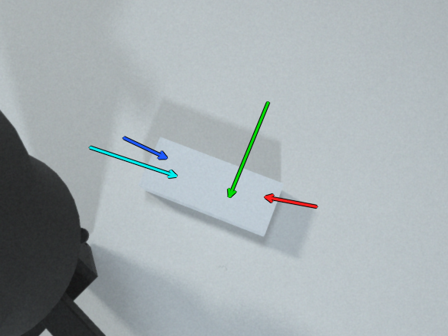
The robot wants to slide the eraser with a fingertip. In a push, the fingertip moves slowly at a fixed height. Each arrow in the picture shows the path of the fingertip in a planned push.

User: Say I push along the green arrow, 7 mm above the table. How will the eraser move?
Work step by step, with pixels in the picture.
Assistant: The push goes from (268, 102) to (229, 196).
In the picture, it goes mostly down.
The center of mass is at (212, 187).
The push's line passes right of the center of mass.
Pushing down, right of the center of mass, turns it clockwise.
Answer: It slides, and turns clockwise by about 30° (seen from above).
